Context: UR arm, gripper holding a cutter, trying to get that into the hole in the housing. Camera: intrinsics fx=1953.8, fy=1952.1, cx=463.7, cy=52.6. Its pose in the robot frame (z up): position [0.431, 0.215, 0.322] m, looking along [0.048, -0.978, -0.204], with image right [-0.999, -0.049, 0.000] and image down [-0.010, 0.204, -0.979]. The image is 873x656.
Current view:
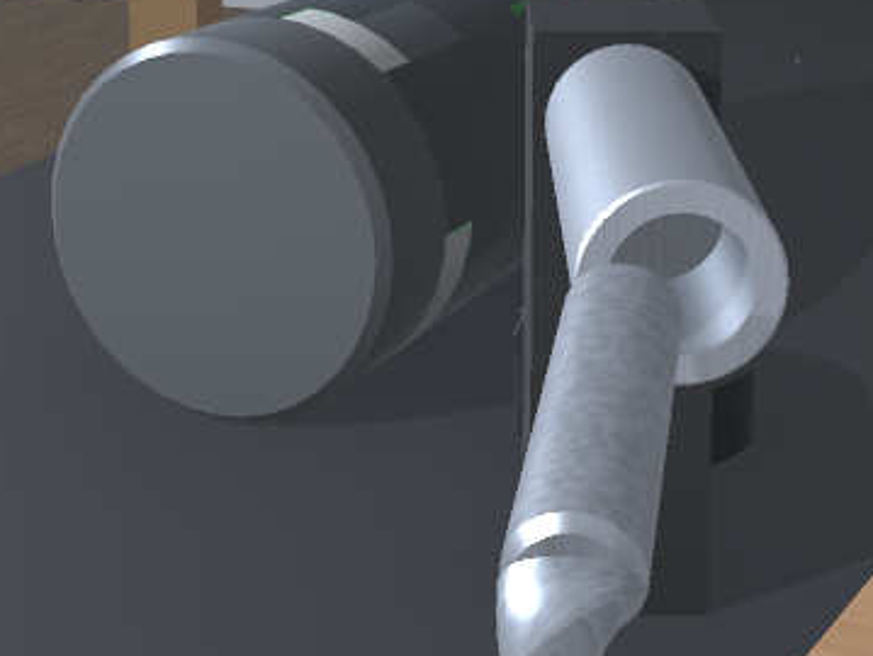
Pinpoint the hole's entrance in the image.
(681, 284)

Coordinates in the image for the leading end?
(623, 311)

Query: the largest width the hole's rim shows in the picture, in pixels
150

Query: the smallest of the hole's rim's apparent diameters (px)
141

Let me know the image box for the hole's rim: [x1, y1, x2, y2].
[606, 213, 755, 355]

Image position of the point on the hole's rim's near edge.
(661, 215)

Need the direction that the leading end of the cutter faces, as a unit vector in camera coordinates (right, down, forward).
[0.17, -0.36, 0.92]

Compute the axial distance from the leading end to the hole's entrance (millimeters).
7

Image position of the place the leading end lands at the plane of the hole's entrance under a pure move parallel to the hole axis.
(617, 285)

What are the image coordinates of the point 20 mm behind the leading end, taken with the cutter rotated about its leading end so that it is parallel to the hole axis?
(643, 393)

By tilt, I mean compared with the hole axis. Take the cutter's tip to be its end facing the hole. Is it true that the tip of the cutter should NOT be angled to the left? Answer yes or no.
no

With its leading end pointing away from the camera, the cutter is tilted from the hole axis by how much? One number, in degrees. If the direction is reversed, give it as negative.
-6.3

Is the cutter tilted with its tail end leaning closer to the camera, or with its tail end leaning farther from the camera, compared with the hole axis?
Farther

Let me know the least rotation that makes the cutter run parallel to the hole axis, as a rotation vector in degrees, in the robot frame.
[9, 0, 10]

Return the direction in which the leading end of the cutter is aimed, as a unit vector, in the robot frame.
[-0.12, -0.98, 0.16]
